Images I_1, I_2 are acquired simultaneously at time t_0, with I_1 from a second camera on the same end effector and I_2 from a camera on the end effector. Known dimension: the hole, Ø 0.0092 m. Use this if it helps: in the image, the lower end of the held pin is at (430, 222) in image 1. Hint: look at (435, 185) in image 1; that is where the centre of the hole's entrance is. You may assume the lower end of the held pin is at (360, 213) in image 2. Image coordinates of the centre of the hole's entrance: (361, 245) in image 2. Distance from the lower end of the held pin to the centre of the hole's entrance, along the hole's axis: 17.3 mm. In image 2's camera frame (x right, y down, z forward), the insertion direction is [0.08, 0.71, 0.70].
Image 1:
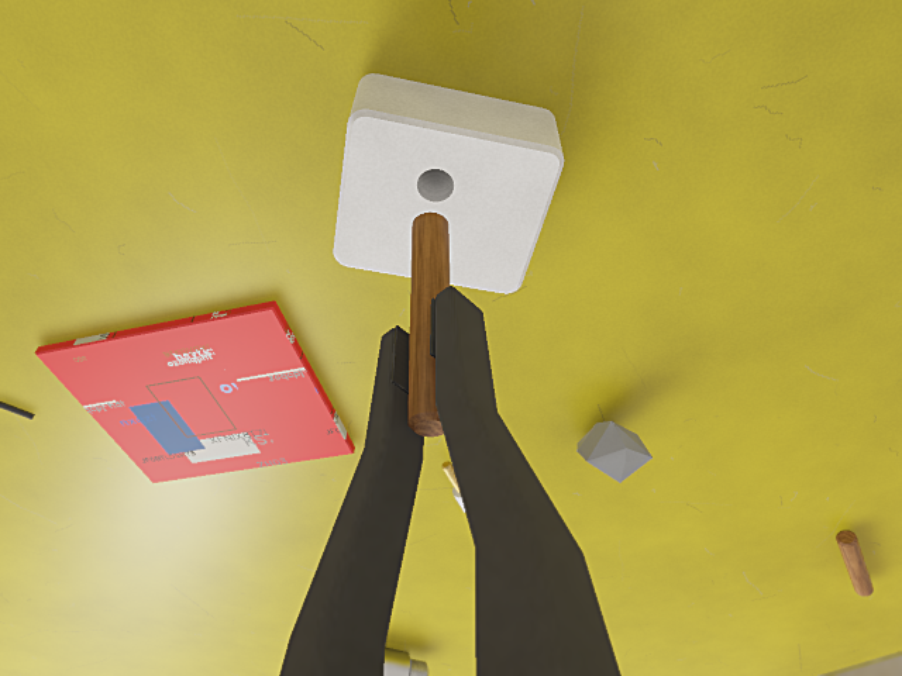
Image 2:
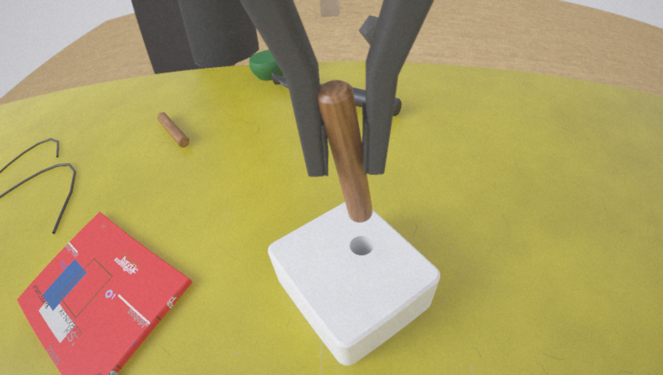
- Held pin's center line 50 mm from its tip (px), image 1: (430, 413)
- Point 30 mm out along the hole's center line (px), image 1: (431, 257)
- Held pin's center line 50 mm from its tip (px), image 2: (336, 99)
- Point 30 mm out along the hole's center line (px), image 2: (360, 188)
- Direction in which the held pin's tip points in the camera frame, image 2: [0.18, 0.58, 0.79]
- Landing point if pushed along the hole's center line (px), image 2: (361, 243)
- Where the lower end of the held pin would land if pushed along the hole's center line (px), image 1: (432, 183)
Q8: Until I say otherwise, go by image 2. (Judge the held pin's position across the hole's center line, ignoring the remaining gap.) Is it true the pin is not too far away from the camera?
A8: No
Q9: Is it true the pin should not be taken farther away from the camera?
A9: Yes
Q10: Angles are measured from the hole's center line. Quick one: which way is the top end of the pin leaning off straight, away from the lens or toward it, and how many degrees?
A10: Toward the lens, 9°
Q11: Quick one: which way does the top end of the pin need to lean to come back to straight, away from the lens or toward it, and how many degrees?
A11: Away from the lens, 9°
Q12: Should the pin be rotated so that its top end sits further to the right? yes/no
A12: yes
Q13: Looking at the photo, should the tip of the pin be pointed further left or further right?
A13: It should be pointed further left.
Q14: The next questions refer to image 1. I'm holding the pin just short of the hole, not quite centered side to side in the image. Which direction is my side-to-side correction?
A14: Rightward.
